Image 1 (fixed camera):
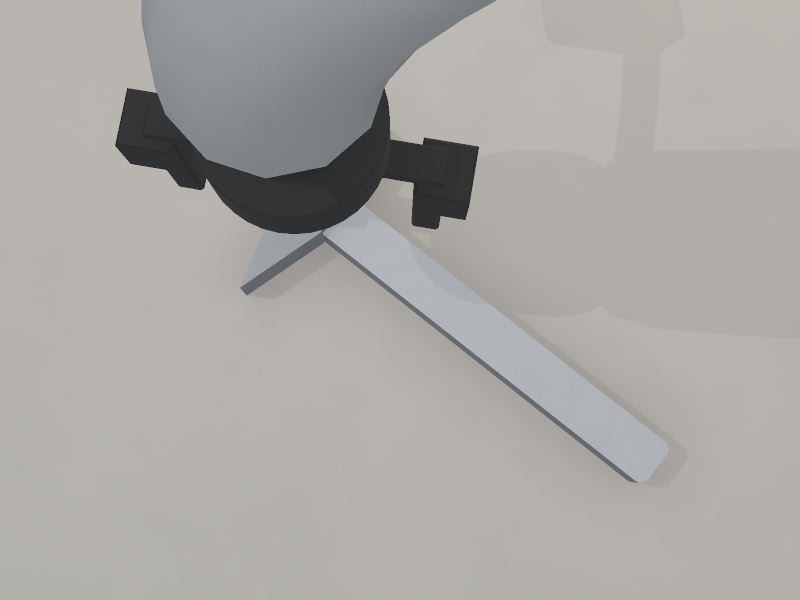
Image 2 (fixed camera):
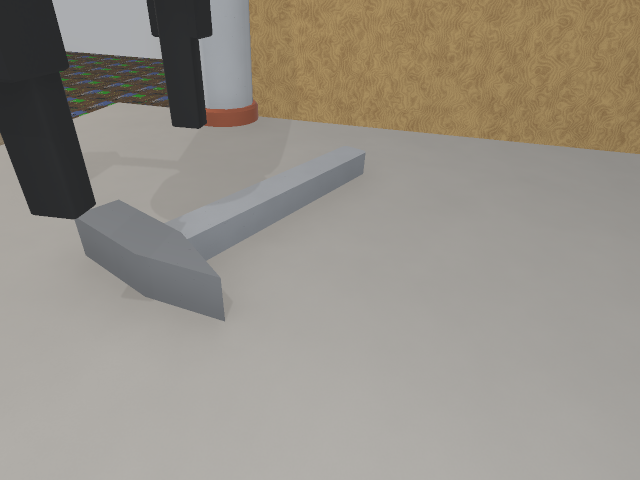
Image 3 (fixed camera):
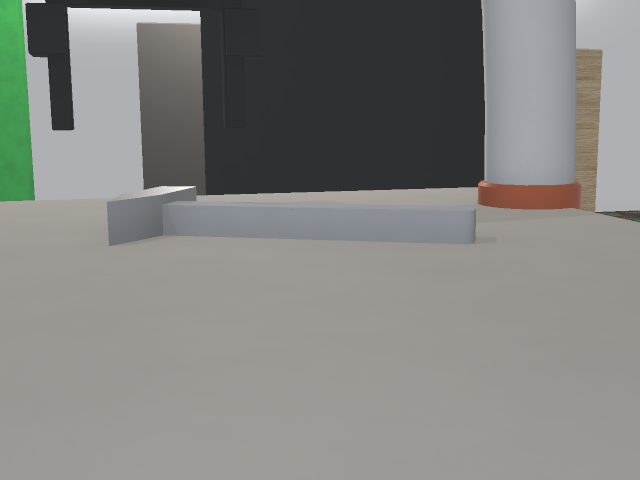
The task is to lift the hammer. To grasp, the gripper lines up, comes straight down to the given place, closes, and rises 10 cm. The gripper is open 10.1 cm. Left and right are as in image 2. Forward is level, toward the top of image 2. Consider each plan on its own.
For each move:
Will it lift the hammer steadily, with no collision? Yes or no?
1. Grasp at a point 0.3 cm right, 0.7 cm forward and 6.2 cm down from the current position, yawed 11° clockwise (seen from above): No
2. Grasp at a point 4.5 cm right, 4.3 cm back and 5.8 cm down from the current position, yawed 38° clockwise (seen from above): No
